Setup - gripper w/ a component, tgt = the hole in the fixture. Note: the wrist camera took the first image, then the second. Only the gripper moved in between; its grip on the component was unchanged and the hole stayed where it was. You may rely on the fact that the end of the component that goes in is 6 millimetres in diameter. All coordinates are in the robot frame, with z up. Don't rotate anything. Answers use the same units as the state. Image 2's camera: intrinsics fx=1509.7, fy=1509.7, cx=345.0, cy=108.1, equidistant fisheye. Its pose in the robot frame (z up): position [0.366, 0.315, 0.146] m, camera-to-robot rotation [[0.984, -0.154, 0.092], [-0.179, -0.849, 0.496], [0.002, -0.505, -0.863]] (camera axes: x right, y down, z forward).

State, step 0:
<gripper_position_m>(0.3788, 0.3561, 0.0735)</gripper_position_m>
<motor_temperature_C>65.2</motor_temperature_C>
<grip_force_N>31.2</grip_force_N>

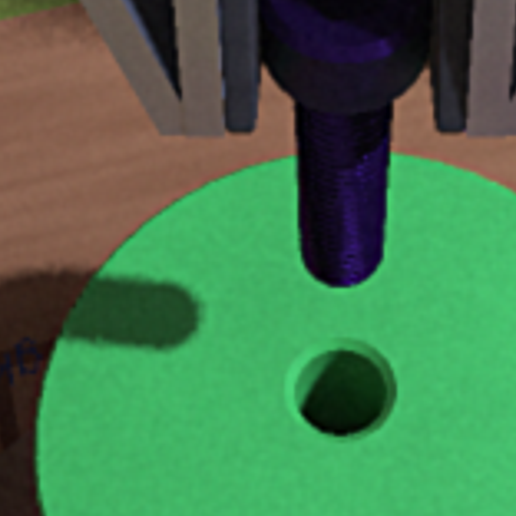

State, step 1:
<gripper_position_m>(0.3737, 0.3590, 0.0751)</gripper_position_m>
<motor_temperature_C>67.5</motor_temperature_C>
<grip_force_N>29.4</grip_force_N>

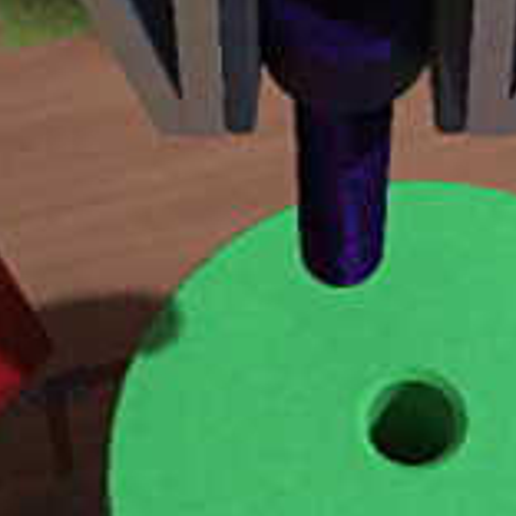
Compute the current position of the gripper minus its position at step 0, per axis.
(-0.0051, 0.0029, 0.0016)

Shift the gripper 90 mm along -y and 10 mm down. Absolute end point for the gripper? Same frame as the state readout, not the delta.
(0.3737, 0.2690, 0.0651)
